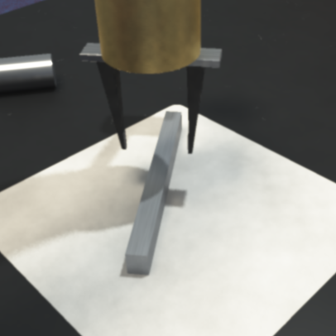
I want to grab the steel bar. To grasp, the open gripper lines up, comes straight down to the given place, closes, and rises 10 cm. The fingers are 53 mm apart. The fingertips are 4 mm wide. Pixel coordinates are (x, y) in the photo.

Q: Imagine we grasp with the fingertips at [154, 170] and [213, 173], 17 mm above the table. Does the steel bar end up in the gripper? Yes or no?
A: No
